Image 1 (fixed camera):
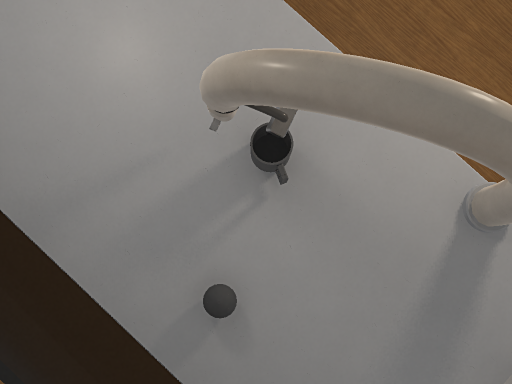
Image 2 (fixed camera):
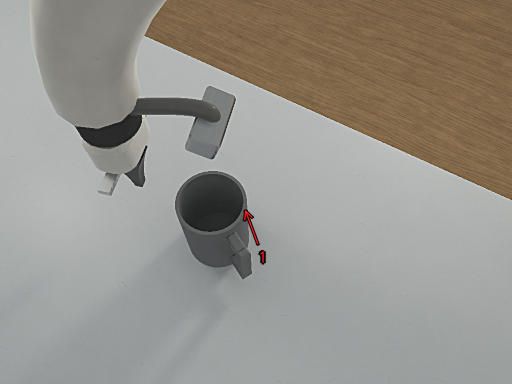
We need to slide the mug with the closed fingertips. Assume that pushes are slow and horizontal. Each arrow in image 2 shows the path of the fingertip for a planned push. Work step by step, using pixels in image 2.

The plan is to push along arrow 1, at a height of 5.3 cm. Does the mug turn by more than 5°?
Center of mass: (218, 228)
Path: (257, 244) to (245, 211)
Looking along the push, its line passes 3.3 cm right of the center of mass.
Pushing on the right turns it counterclockwise.
Answer: Yes
